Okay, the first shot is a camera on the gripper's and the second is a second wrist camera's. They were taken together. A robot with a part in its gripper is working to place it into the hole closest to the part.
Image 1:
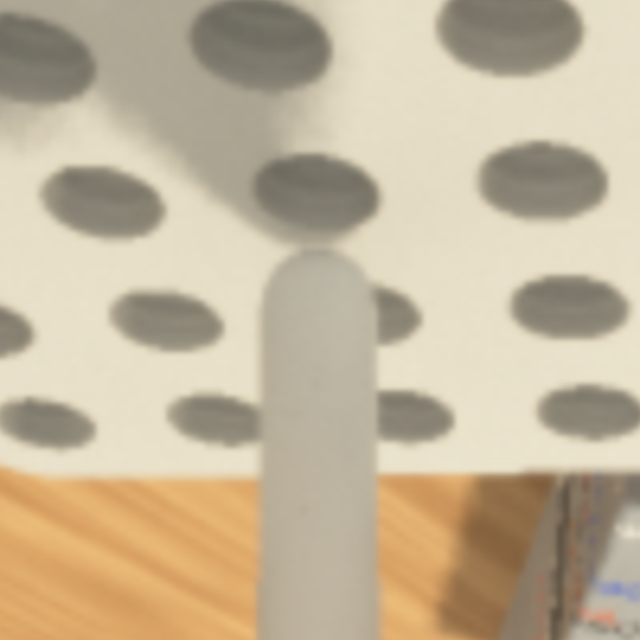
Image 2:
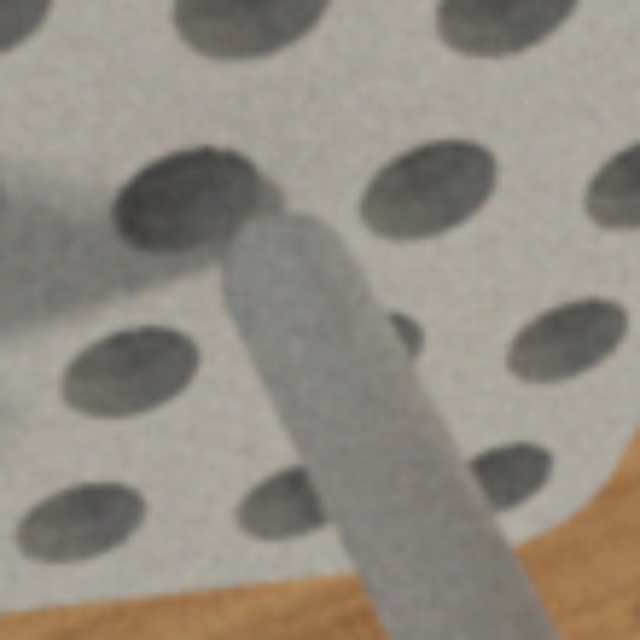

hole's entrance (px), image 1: (316, 193)
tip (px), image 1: (318, 258)
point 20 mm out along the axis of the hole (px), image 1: (286, 449)
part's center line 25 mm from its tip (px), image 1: (318, 578)
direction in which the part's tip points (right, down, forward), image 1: [0.00, -0.94, 0.33]
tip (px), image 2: (266, 235)
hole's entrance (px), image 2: (187, 201)
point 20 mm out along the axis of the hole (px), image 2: (295, 469)
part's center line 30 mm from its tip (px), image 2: (461, 613)
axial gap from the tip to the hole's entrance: 2 mm
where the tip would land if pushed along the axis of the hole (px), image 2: (253, 205)
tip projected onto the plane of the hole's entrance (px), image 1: (321, 229)
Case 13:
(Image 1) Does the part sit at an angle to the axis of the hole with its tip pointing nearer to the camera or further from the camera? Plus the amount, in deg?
further, 0.7°
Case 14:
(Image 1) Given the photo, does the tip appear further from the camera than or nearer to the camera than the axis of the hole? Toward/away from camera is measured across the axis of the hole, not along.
further
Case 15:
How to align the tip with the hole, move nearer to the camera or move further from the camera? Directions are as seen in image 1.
nearer
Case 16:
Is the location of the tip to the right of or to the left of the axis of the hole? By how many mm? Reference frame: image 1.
right, 1 mm
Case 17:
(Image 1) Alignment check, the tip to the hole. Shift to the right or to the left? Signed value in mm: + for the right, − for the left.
-1
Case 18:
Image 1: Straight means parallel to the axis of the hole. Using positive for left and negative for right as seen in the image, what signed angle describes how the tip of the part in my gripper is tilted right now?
5.8°
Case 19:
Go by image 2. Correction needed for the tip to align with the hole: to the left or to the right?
left
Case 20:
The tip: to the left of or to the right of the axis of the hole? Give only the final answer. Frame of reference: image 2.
right
